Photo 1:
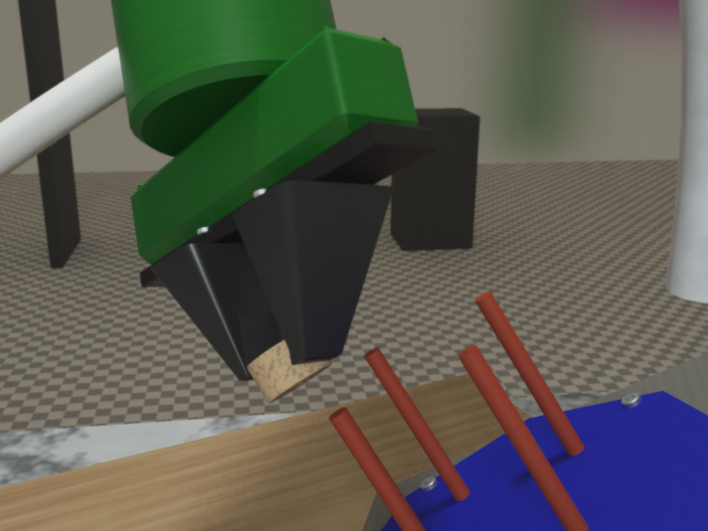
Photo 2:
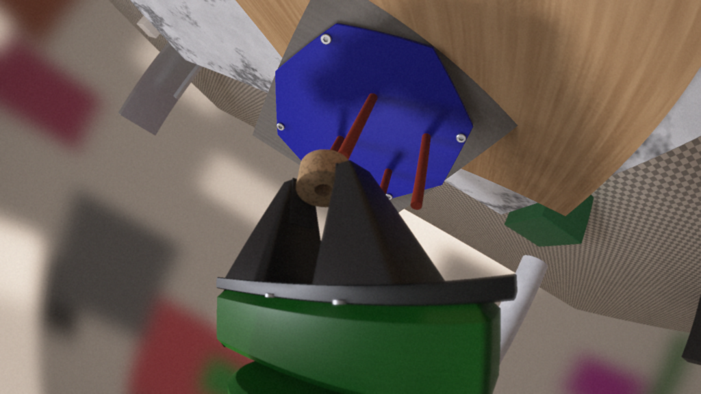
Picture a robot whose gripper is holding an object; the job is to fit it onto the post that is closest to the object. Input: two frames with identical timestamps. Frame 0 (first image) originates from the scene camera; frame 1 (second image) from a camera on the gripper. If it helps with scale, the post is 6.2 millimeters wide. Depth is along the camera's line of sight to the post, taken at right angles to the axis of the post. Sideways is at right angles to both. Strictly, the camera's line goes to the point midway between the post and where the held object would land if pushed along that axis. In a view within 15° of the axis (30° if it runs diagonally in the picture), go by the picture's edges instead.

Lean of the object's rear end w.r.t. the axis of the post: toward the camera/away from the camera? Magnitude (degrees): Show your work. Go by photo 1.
Leading end at (300, 383)
10 mm back along its center line: (283, 354)
If it were straight, that would be at (282, 355)
The difference has a component of 1.7 px away from the camera
At about 0.62 px/mm, that's 1.7 / 0.62 = 2.7 mm
Its rear end leans asin(2.7 / 10) = 16° that way, so its leading end points toward the camera
Answer: away, 16 degrees
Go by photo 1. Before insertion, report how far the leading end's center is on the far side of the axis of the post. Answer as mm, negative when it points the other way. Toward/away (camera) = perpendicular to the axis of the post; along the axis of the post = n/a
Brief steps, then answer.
Photo 1: leading end at (300, 383), post at (337, 413)
Photo 2: leading end at (325, 168), post at (342, 156)
Let g be the gap along the axis, d the offset away from photo 1's camera, and s the offset to the right in photo 1
s ≈ -4.2 mm
In photo 1 it looks 13.1 mm out along the axis: 0.96 g + 0.28 d = 13.1
In photo 2 it looks -4.2 mm across the axis (right is positive): 0.94 d + 0.34 s = -4.2
Solving: g = 14.5 mm, d = -2.9 mm
Answer: -2.9
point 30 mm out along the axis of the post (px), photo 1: (283, 330)
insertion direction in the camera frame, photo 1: [0.53, 0.84, 0.14]
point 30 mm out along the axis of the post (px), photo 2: (319, 203)
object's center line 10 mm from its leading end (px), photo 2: (324, 186)
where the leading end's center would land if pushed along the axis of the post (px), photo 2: (336, 148)
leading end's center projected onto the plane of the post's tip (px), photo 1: (327, 423)
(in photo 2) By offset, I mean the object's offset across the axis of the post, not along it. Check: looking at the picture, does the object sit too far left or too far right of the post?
Too far left
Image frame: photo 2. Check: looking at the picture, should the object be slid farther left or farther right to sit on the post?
Farther right
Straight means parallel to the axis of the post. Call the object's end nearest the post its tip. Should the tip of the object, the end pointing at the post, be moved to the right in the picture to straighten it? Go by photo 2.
Yes
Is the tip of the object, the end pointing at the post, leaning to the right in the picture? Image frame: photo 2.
No
